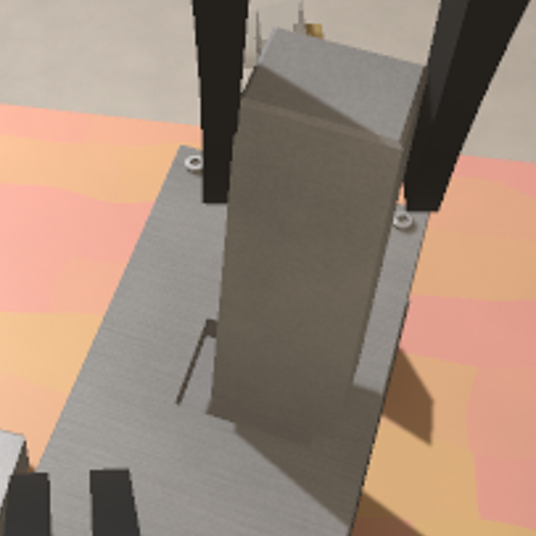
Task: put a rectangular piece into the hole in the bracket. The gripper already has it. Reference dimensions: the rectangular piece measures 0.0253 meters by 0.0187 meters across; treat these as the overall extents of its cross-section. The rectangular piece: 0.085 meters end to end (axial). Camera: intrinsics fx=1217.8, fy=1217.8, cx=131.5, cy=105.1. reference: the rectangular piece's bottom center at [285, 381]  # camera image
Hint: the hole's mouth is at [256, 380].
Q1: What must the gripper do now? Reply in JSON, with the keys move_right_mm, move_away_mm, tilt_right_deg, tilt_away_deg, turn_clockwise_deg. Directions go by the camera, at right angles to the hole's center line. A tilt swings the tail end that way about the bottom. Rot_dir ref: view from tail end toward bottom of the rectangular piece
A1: {"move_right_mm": -5.8, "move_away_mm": 1.7, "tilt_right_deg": 0, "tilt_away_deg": -3, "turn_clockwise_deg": -2}
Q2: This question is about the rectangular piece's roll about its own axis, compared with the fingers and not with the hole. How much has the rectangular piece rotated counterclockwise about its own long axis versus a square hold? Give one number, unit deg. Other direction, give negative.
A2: -18
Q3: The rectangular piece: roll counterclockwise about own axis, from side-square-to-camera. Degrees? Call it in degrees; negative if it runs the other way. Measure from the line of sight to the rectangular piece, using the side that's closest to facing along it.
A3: -9
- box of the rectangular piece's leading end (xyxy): [216, 330, 353, 436]
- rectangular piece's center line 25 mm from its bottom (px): [297, 309]
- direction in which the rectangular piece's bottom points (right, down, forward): [0.00, 0.70, 0.71]
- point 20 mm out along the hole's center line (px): [263, 328]
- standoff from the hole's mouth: 4.3 mm
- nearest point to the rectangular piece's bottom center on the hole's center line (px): [257, 369]
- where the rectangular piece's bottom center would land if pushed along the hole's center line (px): [283, 392]
